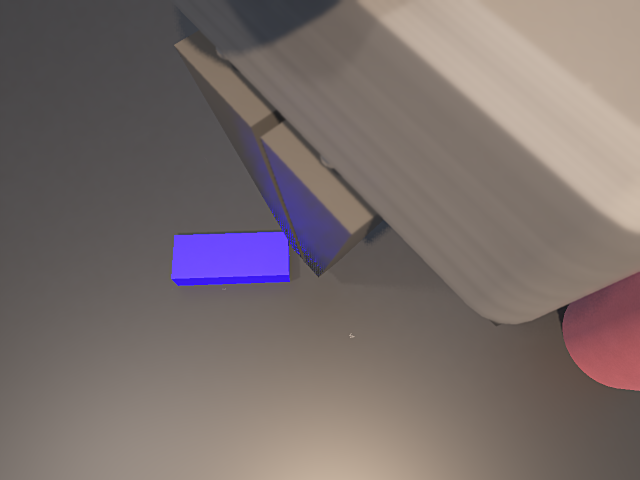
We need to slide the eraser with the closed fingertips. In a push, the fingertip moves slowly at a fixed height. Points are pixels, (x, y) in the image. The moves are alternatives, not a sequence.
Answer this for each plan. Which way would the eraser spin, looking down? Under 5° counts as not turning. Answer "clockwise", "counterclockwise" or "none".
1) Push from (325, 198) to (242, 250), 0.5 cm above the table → clockwise
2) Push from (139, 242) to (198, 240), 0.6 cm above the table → clockwise
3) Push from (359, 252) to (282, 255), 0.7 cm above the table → none
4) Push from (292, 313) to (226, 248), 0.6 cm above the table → counterclockwise
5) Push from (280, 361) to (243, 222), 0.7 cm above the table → counterclockwise
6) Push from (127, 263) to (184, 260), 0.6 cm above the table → none
